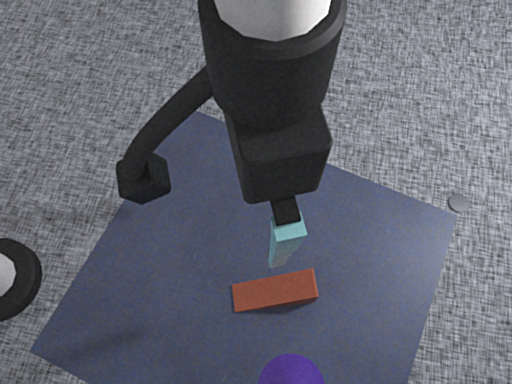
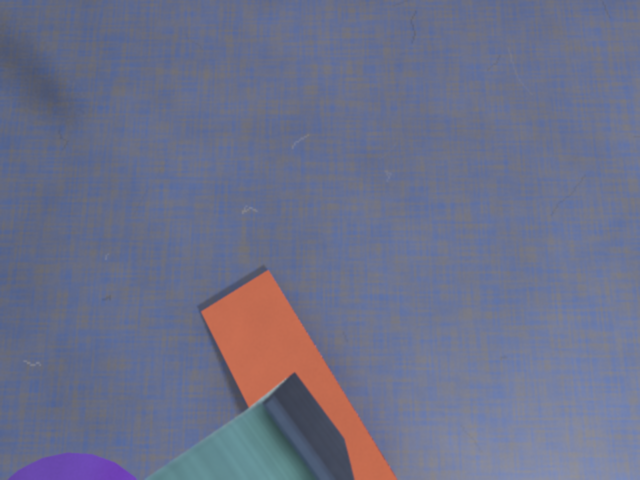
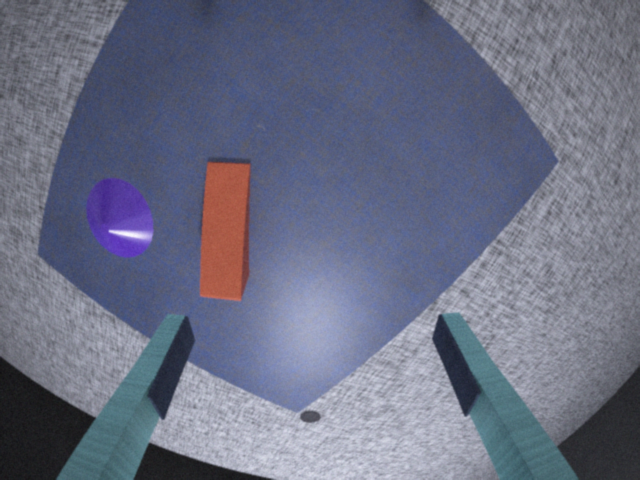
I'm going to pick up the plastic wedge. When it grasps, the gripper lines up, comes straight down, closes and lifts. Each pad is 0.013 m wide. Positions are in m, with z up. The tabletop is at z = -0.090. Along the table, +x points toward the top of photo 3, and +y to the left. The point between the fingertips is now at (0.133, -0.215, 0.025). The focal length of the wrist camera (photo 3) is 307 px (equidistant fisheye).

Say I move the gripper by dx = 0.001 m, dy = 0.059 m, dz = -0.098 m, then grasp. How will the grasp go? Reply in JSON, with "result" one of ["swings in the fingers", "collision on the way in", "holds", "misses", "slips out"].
{"result": "holds"}

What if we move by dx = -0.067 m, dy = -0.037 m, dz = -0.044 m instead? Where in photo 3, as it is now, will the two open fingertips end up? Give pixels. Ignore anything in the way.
(295, 363) and (443, 354)

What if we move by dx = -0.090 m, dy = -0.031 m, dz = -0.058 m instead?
(288, 369) and (422, 363)

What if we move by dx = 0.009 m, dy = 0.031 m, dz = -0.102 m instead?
(197, 217) and (340, 216)

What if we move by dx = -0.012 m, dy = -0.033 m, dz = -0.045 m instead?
(282, 291) and (457, 286)
